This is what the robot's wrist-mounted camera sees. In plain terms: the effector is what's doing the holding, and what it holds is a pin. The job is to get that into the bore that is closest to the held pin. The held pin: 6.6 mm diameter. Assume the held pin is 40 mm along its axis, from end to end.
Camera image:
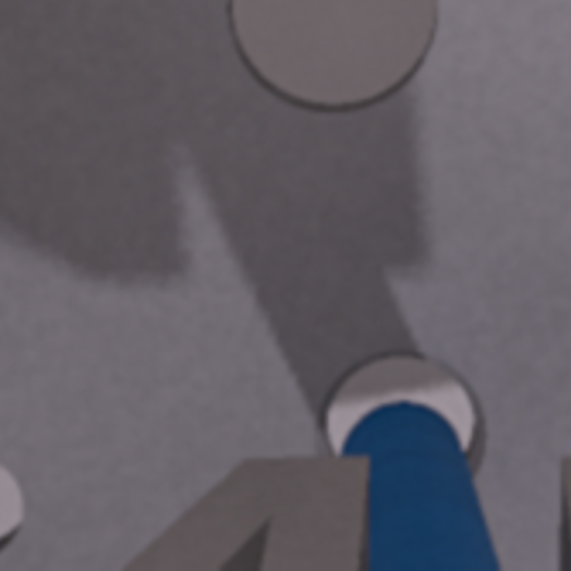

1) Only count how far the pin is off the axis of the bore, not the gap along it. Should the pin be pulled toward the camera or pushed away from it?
pulled

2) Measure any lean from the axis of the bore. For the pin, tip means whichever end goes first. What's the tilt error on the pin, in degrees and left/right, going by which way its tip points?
4° left
